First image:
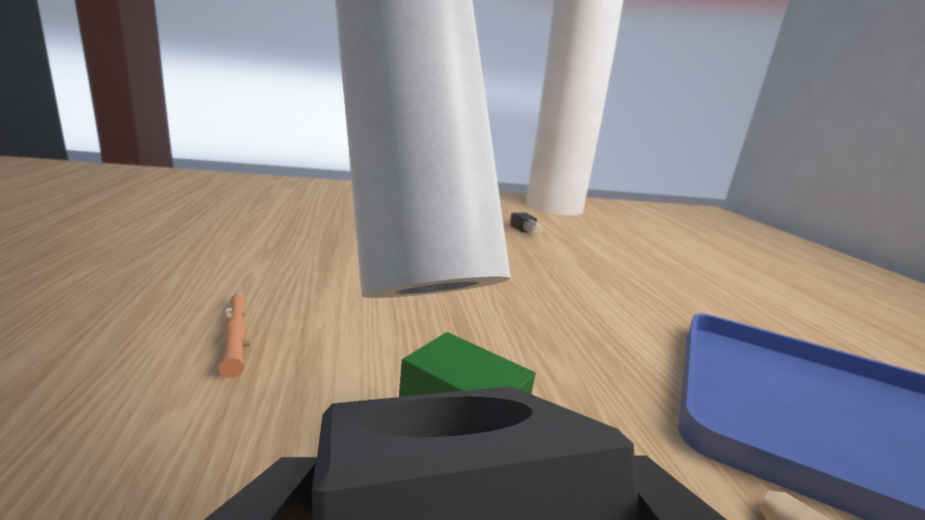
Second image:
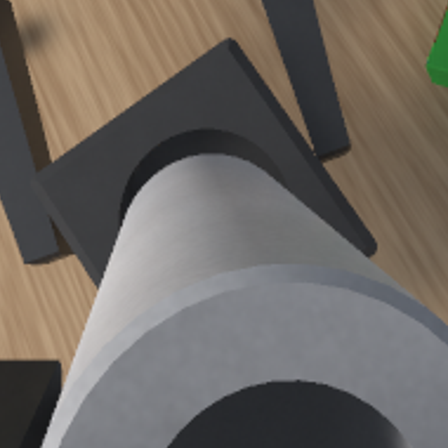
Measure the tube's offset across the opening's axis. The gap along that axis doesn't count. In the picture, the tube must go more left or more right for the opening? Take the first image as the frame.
More right

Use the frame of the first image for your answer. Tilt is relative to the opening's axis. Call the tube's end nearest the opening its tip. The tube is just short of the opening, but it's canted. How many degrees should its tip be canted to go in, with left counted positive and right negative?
+4°

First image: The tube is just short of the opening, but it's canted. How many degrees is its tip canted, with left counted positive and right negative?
-4°

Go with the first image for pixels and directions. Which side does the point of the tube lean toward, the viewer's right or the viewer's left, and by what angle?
The viewer's right, 4°

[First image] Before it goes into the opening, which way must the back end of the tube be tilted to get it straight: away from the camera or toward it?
The back end must be tilted 2° toward the camera.

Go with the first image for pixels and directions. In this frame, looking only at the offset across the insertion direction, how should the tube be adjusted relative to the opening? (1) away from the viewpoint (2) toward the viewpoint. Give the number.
2

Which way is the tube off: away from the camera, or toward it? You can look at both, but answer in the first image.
away
